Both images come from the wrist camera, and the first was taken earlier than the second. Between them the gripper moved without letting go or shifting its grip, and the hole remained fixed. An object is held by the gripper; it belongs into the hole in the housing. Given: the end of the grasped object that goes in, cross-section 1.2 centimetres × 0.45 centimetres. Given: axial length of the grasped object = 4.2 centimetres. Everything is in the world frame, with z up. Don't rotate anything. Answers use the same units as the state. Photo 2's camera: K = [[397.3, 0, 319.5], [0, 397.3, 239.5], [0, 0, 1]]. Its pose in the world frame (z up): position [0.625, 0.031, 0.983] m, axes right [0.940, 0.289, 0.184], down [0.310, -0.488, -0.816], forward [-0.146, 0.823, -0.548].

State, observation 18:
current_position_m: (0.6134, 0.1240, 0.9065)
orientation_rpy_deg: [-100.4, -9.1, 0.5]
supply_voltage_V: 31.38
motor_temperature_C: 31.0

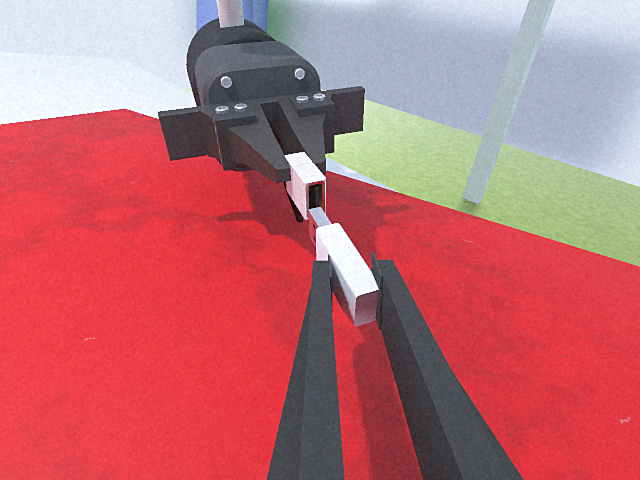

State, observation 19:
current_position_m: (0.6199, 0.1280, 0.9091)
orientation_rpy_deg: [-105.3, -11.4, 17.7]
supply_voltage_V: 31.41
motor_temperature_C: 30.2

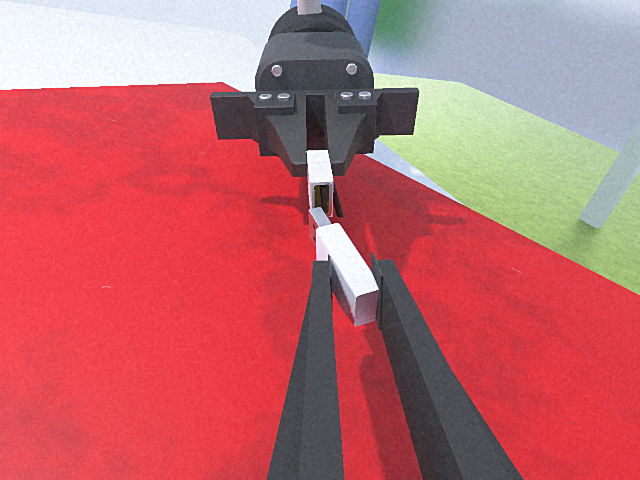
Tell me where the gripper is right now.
(0.6199, 0.1280, 0.9091)

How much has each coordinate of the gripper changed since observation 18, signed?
(0.0065, 0.0040, 0.0026)

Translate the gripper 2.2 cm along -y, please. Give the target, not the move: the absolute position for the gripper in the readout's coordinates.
(0.6199, 0.1060, 0.9091)

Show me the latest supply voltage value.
31.41 V

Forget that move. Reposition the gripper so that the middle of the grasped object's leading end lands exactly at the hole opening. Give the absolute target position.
(0.6194, 0.1347, 0.9144)
